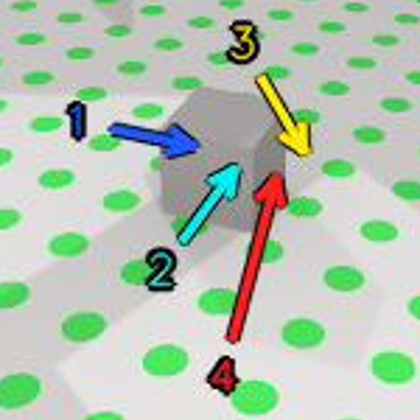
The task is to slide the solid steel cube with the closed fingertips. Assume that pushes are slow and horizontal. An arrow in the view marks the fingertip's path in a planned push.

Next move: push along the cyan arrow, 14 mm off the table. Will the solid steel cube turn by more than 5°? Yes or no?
Yes
